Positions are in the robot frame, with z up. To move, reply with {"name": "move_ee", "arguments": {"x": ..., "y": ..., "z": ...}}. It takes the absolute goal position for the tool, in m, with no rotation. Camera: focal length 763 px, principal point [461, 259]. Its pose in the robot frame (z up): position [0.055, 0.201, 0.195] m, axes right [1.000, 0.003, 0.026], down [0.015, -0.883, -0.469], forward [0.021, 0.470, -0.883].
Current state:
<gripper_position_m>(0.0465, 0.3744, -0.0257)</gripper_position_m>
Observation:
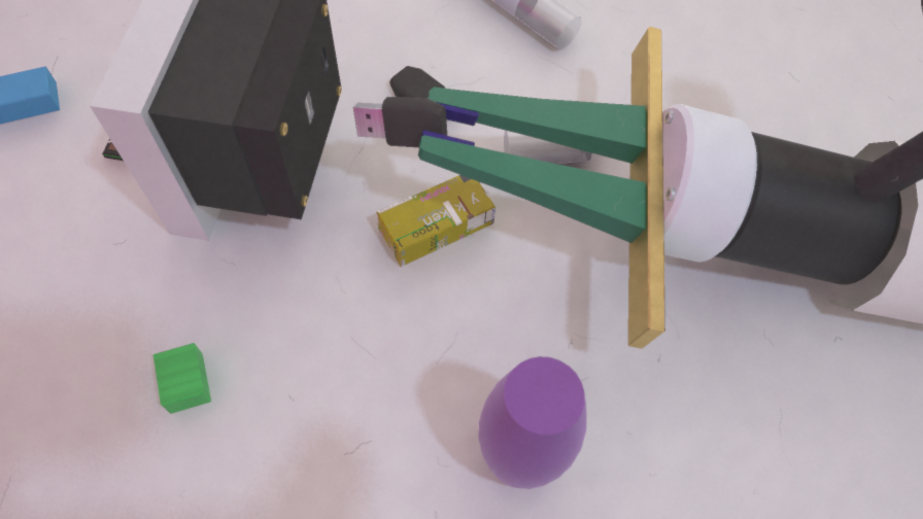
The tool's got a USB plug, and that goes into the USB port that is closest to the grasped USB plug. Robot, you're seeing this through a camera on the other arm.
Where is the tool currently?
(0.0465, 0.3744, -0.0257)
